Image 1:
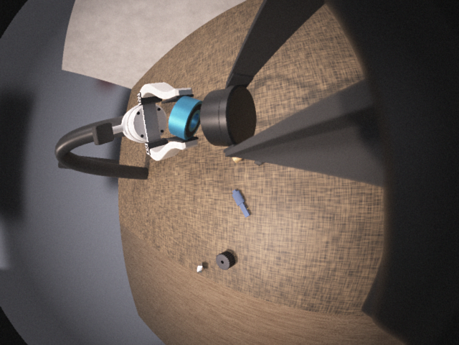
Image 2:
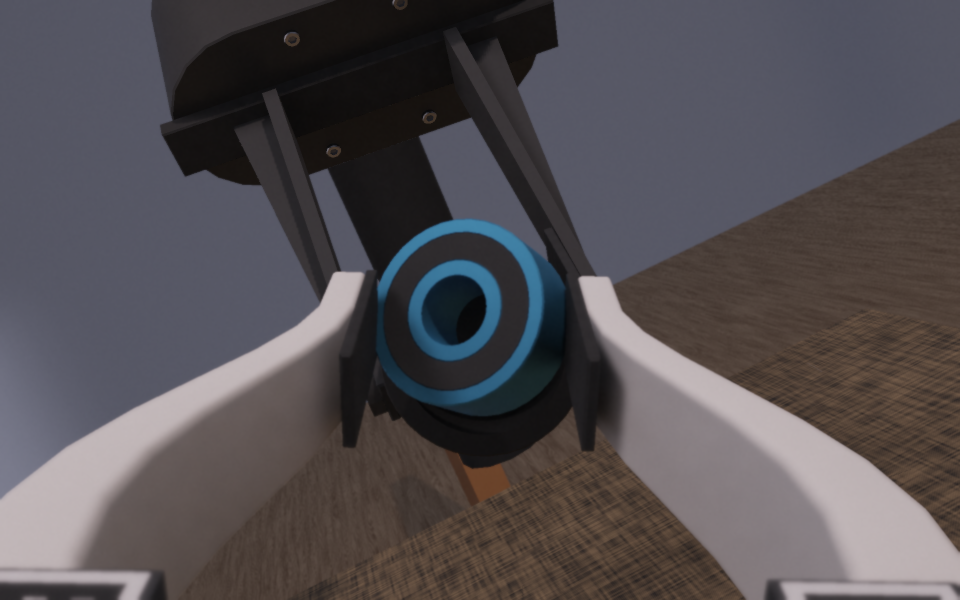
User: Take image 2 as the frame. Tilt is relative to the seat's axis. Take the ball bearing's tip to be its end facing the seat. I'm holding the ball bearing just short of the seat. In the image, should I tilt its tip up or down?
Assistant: Up
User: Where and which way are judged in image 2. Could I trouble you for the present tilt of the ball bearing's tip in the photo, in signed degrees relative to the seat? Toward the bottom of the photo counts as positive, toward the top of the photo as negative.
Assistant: +18°
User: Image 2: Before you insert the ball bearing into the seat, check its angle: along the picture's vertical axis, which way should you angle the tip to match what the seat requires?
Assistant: Up
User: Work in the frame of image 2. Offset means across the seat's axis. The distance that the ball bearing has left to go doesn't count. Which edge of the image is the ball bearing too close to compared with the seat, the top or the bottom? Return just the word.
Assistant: top
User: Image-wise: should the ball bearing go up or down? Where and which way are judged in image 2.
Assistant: Down
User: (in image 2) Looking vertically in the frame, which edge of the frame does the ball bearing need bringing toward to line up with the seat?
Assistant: The bottom edge
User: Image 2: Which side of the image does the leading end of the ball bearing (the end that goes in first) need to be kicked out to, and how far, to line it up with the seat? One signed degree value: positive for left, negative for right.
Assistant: 25°
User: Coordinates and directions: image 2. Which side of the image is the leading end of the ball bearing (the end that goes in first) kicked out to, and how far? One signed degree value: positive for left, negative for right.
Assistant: -25°
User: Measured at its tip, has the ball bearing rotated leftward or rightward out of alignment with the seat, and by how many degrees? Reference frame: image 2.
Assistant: Rightward, 25°
